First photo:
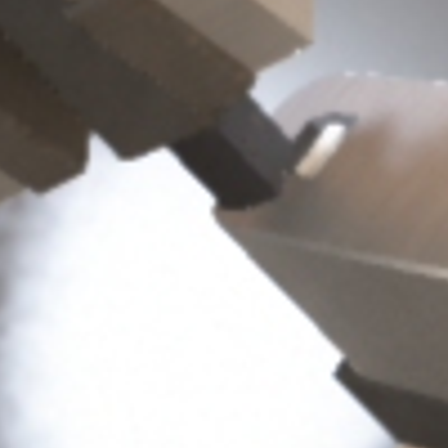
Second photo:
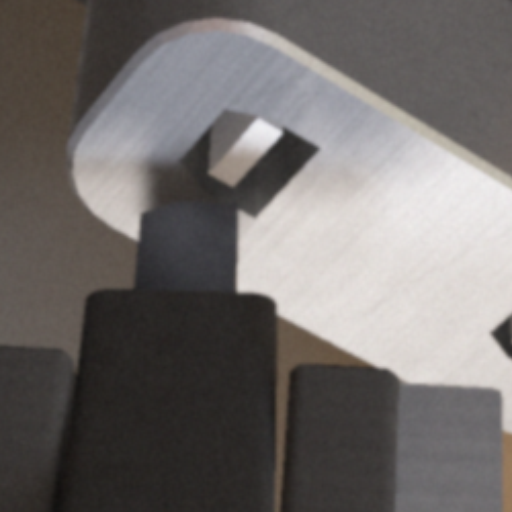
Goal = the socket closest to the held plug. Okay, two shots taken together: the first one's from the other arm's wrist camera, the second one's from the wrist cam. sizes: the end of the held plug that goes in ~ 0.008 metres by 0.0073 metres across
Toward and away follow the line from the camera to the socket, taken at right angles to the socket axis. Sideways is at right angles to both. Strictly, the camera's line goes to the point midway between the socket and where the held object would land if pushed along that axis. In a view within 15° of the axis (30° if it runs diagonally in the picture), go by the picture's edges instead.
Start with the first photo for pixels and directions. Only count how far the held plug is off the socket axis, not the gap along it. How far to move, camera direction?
2.6 mm away from the camera.

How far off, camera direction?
2.6 mm too close to the camera.

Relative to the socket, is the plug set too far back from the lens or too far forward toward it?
Too far forward toward the lens, 2.6 mm.

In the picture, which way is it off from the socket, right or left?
left

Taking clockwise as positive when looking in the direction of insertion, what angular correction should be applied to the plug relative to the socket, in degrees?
34°
